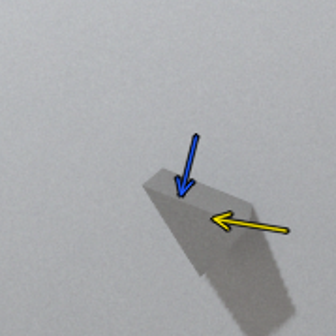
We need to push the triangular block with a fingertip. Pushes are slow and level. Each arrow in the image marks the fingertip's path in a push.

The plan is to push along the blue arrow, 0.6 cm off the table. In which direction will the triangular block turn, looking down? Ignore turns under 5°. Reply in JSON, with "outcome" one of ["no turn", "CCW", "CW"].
{"outcome": "CCW"}
